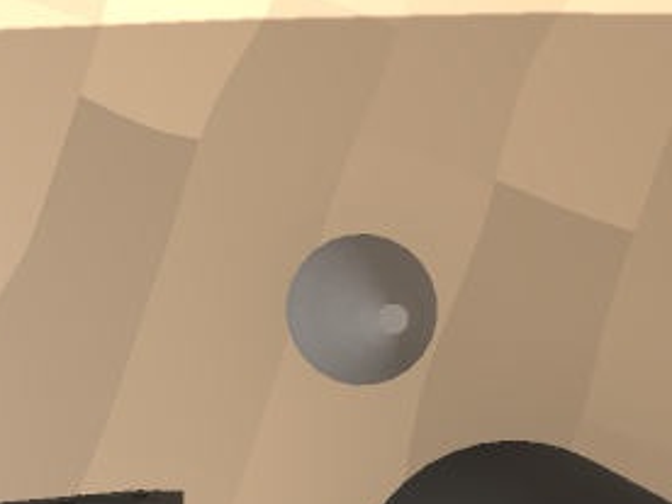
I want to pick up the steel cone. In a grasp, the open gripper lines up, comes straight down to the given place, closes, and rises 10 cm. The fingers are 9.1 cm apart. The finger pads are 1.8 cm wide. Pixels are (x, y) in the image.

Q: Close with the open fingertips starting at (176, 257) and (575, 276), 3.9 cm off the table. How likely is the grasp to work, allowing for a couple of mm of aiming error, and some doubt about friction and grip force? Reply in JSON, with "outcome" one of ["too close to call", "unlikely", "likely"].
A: {"outcome": "too close to call"}
